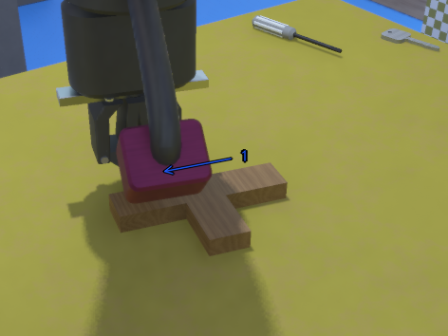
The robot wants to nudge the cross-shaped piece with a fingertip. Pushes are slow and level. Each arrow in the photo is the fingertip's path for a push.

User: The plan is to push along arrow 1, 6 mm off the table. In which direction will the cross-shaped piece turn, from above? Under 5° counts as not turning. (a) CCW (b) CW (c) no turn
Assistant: a
